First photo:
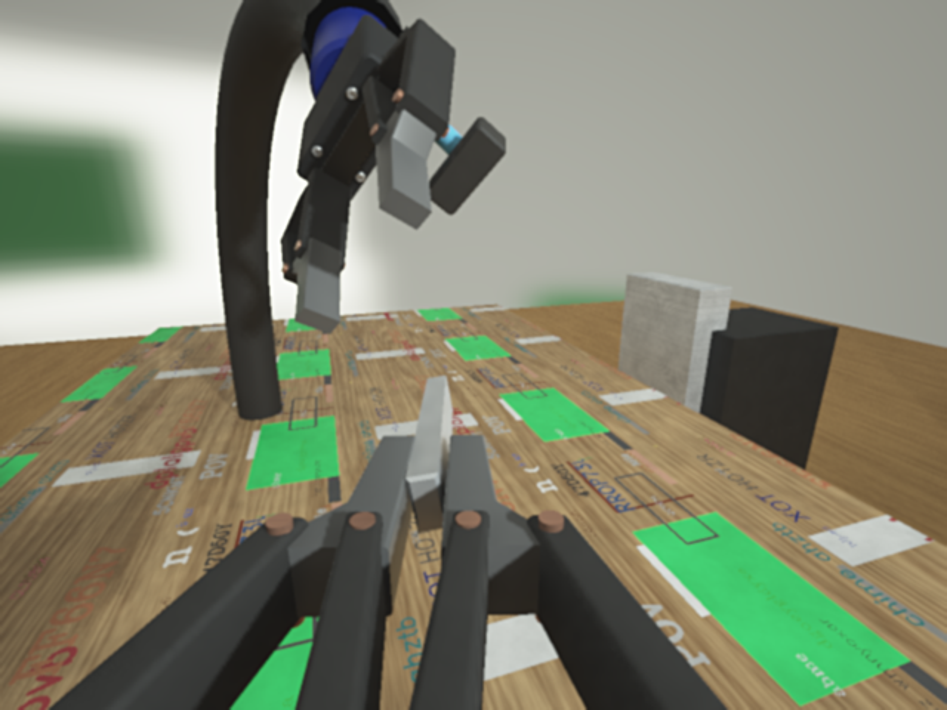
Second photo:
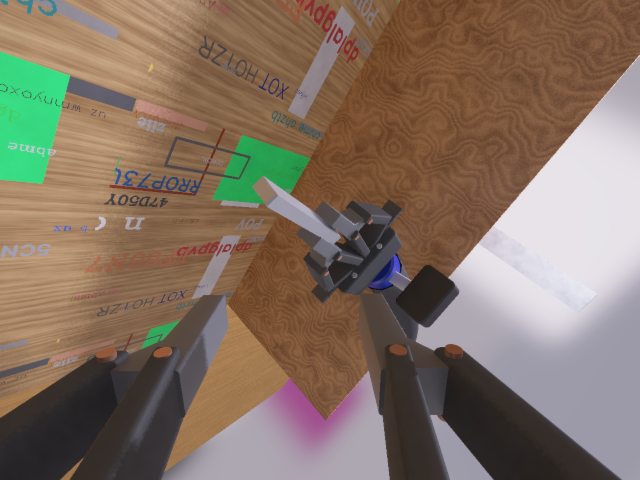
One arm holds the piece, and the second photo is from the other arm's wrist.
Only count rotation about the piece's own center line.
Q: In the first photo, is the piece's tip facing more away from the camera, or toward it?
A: away
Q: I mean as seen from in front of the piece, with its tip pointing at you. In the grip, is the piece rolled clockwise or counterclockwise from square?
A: clockwise
